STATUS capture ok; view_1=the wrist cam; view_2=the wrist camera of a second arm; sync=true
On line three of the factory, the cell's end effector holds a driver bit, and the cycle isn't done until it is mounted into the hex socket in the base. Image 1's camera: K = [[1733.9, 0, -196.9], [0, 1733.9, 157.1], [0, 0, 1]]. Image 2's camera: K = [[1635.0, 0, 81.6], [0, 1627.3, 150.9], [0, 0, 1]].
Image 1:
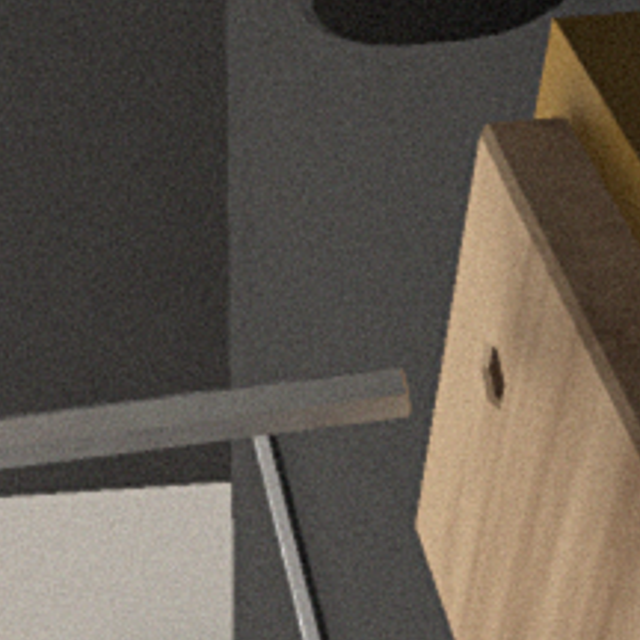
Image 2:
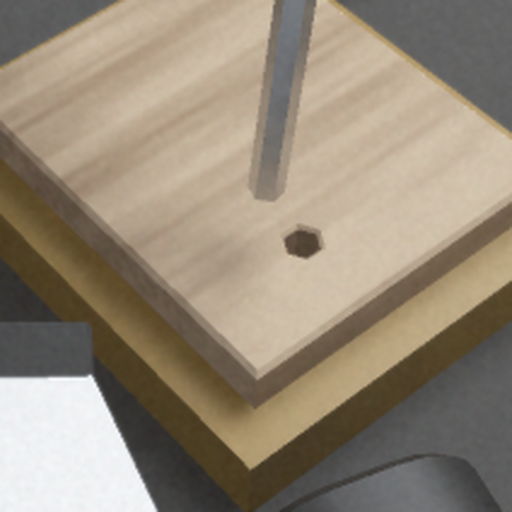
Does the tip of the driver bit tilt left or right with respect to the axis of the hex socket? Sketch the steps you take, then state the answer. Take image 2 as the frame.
Tip at (265, 190)
30 mm back along its center line: (292, 17)
If it were straight, that would be at (275, 26)
The difference has a component of 16.2 px right
At about 8.54 px/mm, that's 16.2 / 8.54 = 1.9 mm
Its tail end leans asin(1.9 / 30) = 4° that way, so its tip points left
Answer: left

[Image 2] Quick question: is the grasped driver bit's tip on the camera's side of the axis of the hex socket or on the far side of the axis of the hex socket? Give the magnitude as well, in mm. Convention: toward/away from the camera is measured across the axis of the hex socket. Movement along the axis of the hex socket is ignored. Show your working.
Image 2: tip at (265, 190), hex socket at (302, 241)
Image 1: tip at (404, 390), hex socket at (492, 375)
Let g be the gap along the axis, d the offset away from image 2's camera, and s the offset to the right in image 2
s ≈ -5.3 mm
In image 2 it looks 6.2 mm out along the axis: 0.63 g + 0.78 d + 0.01 s = 6.2
In image 1 it looks 7.4 mm out along the axis: 0.96 g + 0.01 d + 0.29 s = 7.4
Solving: g = 9.3 mm, d = 0.5 mm
Answer: 0.5 mm to the far side

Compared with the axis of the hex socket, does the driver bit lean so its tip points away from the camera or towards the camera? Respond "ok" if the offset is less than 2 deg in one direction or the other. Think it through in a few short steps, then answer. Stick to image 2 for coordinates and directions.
If it were straight, the driver bit would be seen about 40° from end-on
It's seen about 44° from end-on
Its tail end leans 44 - 40 = 4° away from the camera, so its tip points towards the camera
Answer: towards

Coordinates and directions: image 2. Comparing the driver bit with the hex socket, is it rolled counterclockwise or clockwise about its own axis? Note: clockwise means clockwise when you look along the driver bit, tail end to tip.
counterclockwise
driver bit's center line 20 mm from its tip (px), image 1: (174, 420)
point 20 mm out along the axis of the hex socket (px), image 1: (268, 391)
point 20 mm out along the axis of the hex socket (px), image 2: (311, 142)
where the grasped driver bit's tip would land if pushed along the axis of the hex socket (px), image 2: (263, 235)
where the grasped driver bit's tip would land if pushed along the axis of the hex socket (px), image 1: (512, 383)

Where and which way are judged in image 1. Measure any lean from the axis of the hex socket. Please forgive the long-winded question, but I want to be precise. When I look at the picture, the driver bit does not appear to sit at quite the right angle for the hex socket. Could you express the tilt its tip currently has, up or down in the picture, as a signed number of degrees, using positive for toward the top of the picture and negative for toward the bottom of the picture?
+3°
